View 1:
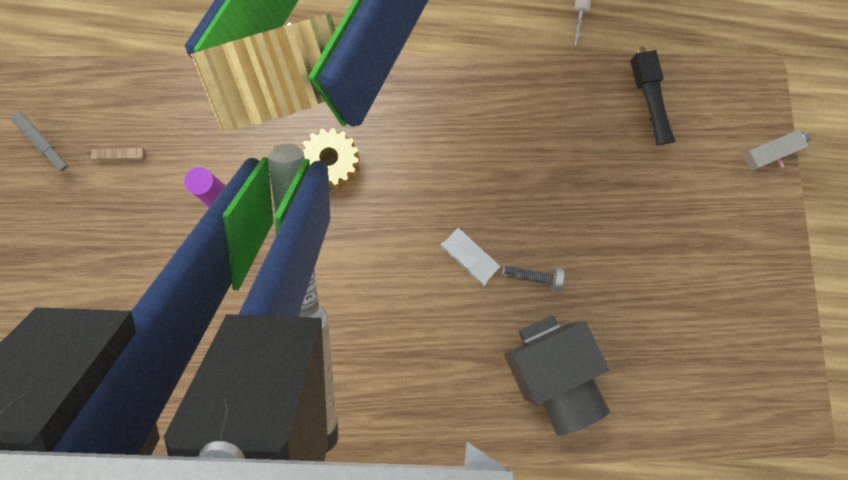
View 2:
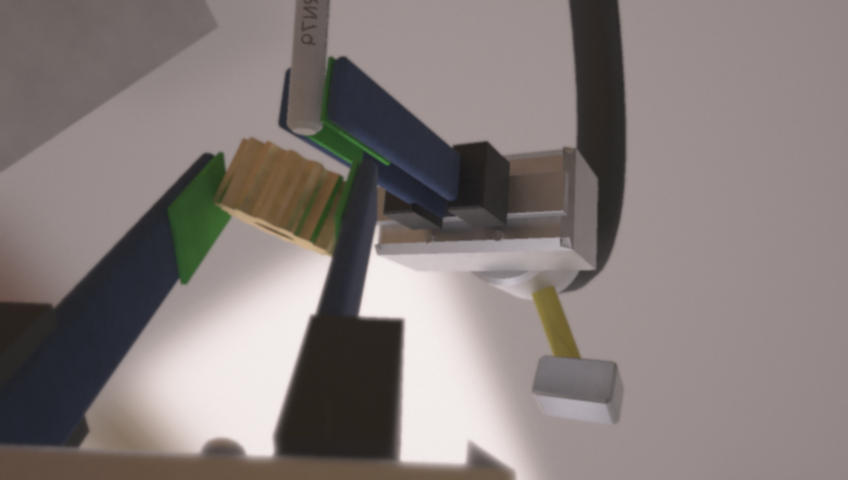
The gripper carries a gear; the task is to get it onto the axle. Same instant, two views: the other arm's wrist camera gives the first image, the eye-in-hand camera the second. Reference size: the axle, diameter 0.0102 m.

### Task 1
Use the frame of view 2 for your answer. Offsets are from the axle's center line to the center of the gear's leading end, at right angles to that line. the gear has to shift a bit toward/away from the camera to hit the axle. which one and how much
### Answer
away, 1.9 mm
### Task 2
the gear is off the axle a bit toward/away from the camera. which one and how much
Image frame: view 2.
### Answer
toward, 1.9 mm
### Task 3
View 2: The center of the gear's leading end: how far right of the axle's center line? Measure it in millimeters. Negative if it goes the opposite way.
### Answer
0.5
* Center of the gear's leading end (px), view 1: [287, 107]
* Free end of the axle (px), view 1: [285, 148]
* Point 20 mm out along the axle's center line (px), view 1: [277, 78]
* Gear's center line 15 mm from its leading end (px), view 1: [268, 51]
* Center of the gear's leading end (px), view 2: [303, 169]
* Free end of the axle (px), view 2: [304, 131]
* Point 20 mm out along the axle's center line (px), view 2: [299, 198]
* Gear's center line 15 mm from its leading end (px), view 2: [281, 216]
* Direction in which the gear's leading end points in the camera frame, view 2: [0.39, -0.91, 0.16]
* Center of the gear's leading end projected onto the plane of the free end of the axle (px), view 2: [306, 129]
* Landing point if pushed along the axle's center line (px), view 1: [292, 146]
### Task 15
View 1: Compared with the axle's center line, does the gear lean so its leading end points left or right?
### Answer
Right
